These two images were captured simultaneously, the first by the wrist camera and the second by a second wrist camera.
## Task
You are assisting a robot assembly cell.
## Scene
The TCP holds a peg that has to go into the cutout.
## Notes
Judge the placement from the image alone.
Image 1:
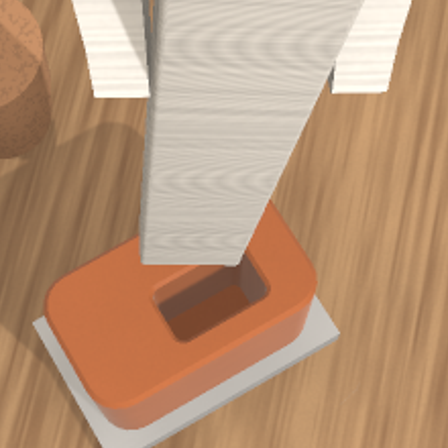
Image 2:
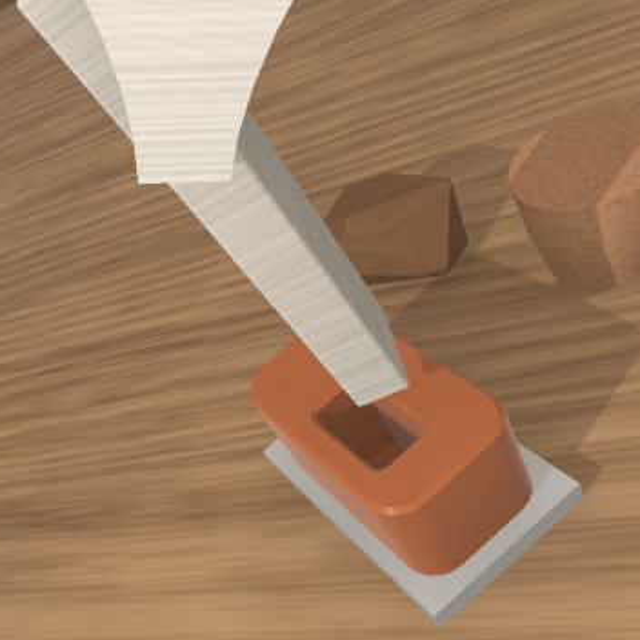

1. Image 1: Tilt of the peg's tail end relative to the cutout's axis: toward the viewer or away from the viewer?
toward
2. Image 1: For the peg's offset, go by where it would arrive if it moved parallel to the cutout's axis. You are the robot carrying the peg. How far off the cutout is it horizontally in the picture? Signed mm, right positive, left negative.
-3.4 mm
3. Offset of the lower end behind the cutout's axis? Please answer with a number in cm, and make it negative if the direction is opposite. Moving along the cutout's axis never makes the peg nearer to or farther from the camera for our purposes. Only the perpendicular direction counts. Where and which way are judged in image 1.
+0.66
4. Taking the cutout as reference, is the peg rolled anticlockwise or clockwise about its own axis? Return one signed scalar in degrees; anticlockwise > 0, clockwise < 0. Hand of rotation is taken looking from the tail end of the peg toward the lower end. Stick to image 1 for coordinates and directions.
-29
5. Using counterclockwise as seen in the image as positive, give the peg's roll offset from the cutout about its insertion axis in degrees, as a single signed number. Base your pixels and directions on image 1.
-29
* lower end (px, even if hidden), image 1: (189, 241)
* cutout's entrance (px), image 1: (209, 291)
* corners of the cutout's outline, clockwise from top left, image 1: (149, 292), (239, 241), (270, 291), (179, 342)
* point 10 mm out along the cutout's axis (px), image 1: (208, 275)
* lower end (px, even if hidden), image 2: (372, 359)
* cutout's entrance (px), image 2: (366, 420)
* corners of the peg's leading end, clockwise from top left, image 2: (342, 334), (381, 316), (406, 386), (363, 404)
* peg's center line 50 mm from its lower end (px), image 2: (251, 198)
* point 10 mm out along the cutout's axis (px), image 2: (349, 392)
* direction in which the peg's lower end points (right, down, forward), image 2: [0.56, 0.46, 0.69]
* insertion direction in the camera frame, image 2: [0.51, 0.57, 0.65]
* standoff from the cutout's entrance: 1.26 cm
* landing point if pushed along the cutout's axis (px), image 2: (392, 396)
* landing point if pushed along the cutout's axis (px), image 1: (191, 263)
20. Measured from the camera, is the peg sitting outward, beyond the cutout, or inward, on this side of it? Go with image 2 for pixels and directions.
Outward
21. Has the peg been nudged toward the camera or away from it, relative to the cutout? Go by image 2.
Away from it
